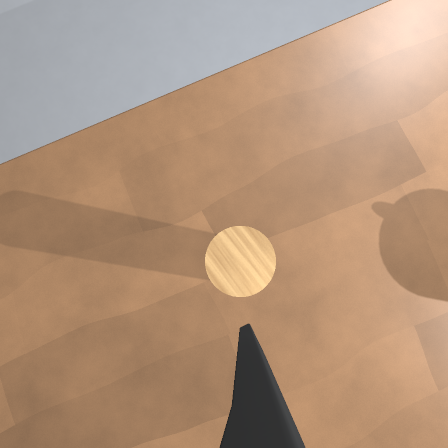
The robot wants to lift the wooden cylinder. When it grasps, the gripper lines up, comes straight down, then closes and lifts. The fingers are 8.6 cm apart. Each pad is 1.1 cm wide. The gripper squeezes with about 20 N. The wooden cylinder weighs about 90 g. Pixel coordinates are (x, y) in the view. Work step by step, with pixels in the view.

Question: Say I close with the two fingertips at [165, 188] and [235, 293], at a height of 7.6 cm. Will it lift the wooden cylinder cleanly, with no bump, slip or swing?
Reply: Way in: a finger hits the wooden cylinder at [244, 296].
Answer: No
